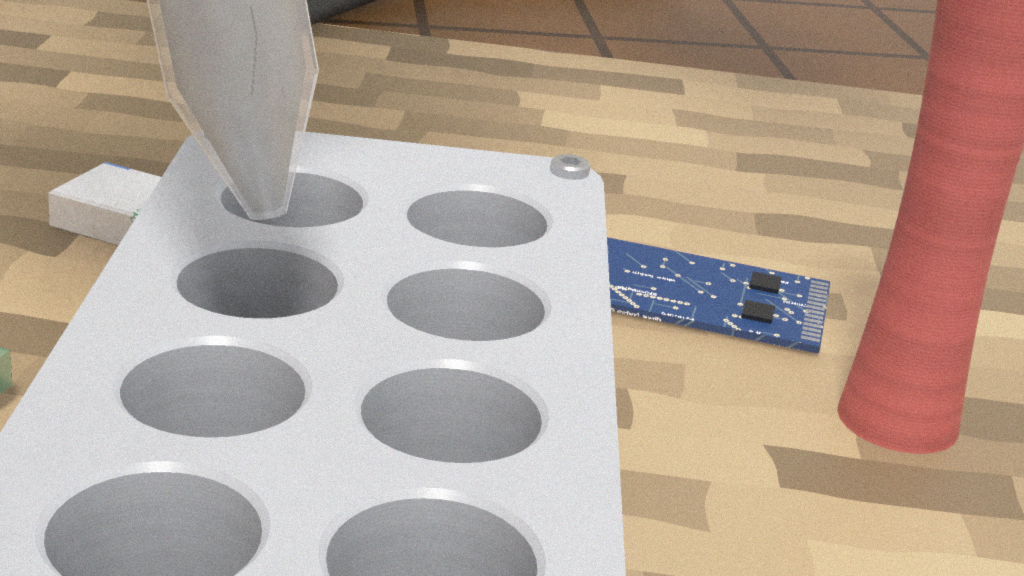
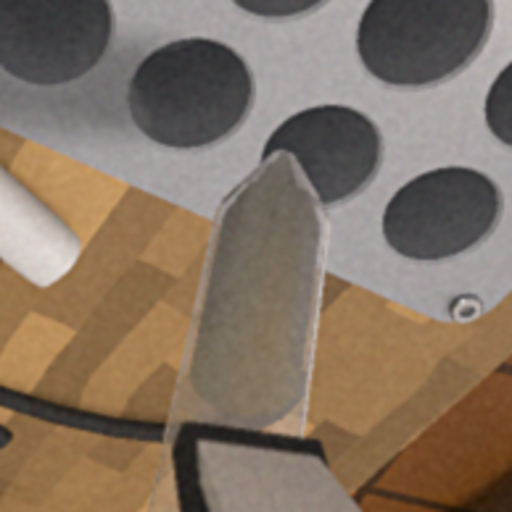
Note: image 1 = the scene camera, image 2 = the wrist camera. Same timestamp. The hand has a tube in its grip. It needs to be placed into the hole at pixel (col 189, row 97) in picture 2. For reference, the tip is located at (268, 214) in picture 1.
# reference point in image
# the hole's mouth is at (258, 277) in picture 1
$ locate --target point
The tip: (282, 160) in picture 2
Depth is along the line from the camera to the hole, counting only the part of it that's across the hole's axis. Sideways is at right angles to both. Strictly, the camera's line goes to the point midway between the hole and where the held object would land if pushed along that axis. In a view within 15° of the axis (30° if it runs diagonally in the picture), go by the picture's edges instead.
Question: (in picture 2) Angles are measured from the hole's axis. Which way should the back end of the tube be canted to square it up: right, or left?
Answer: It should be canted right.
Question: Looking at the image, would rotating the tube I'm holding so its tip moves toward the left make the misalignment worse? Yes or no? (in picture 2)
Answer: No
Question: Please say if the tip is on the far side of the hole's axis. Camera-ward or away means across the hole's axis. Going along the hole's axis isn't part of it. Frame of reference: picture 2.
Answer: Yes
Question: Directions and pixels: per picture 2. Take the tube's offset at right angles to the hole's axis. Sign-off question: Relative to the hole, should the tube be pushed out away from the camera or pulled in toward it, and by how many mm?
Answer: In toward the camera, 8 mm
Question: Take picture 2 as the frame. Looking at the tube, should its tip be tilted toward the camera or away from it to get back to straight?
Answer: away
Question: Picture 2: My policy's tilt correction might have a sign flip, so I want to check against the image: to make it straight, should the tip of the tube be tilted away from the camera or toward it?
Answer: The tip should be tilted away from the camera.
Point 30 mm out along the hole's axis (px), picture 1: (263, 61)
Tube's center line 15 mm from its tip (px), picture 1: (244, 91)
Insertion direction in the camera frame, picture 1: [-0.10, 0.89, 0.45]
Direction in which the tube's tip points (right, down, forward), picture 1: [0.14, 0.95, 0.29]
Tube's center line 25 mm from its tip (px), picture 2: (264, 264)
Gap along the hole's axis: 16 mm
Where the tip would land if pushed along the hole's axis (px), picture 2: (267, 113)
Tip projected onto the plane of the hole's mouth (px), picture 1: (265, 329)
